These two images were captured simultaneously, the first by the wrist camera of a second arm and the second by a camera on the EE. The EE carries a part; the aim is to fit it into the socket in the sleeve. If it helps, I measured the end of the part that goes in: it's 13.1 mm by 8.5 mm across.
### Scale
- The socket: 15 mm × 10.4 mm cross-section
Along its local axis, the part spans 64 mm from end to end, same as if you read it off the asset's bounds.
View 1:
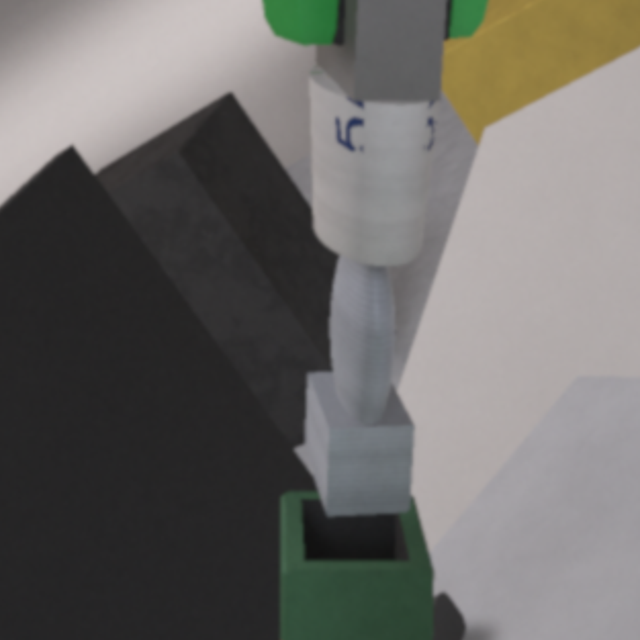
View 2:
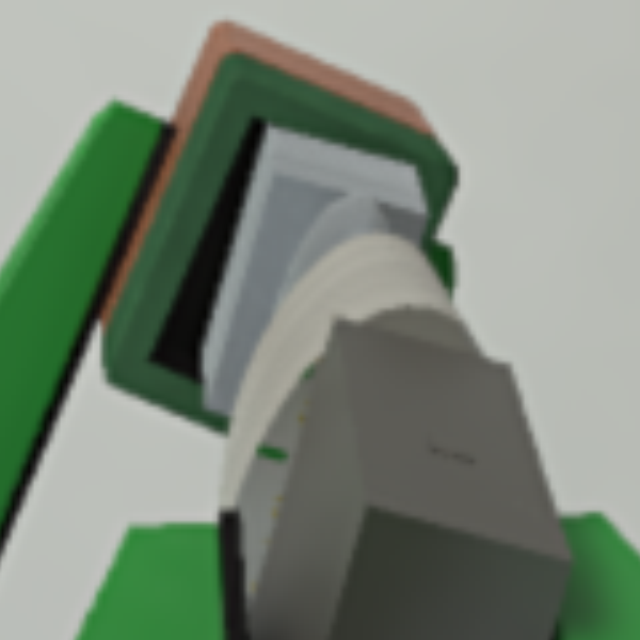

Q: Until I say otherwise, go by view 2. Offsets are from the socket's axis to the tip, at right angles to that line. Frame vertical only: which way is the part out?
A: Toward the top
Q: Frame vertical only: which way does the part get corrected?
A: Toward the bottom
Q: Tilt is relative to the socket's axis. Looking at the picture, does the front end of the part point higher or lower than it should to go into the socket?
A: higher
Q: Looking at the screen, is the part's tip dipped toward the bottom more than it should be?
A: No
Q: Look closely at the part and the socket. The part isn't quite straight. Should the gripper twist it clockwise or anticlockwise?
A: clockwise
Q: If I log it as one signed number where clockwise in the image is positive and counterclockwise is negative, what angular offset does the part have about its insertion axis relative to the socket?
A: -8°
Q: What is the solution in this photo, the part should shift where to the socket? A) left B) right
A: A
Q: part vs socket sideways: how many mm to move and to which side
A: 1.2 mm, left
